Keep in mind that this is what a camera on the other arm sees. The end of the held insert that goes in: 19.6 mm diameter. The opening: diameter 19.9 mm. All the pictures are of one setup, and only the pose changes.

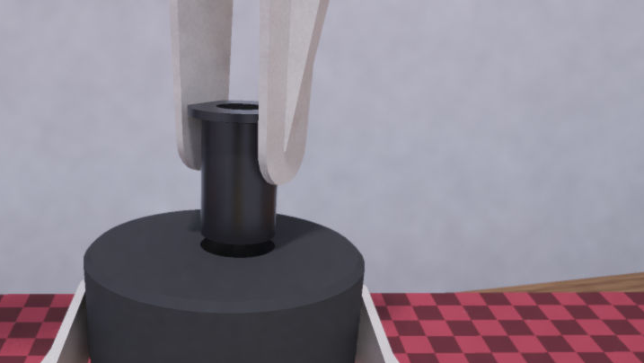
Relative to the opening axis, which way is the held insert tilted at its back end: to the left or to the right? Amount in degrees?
0°

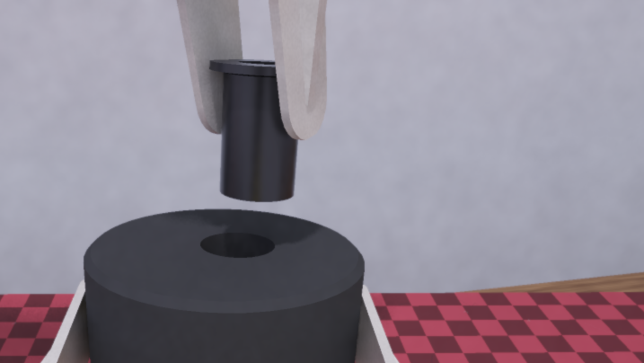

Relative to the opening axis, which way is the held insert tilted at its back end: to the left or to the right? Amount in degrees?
1° right

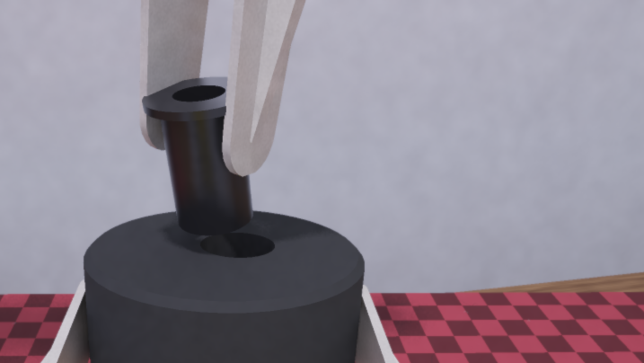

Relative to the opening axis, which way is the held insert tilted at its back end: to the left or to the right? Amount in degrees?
7° left

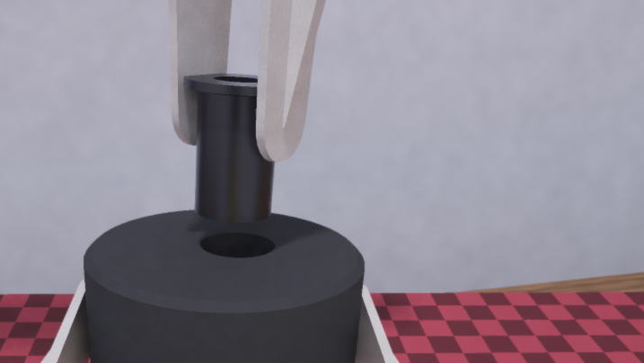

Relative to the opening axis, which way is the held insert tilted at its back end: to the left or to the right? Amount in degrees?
2° right

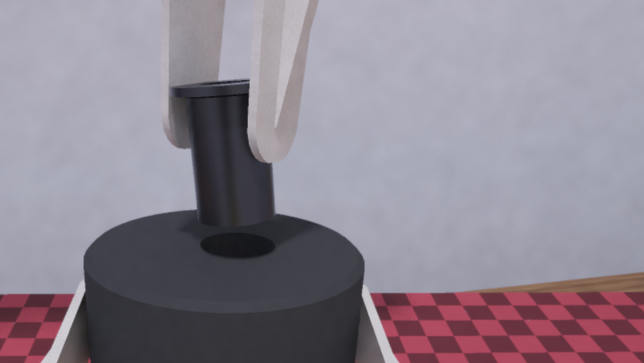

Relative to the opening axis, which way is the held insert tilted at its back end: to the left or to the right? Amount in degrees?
6° left

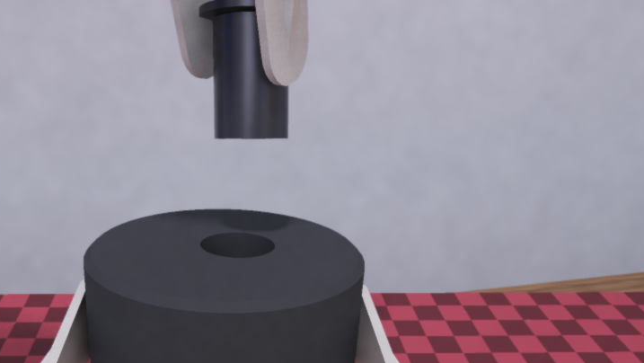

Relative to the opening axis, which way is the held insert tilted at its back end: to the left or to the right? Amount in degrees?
2° left

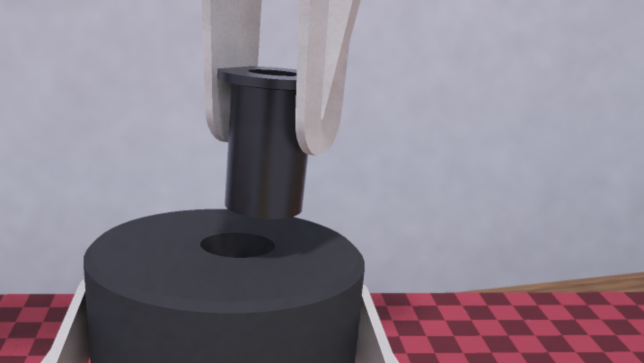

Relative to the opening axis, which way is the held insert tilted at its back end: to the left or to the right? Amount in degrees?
2° right

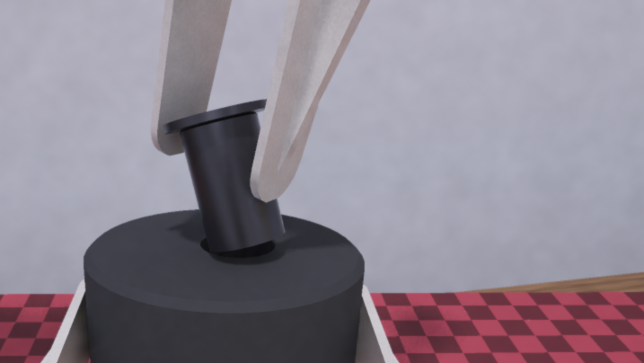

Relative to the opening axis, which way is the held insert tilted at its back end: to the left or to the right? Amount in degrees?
15° left
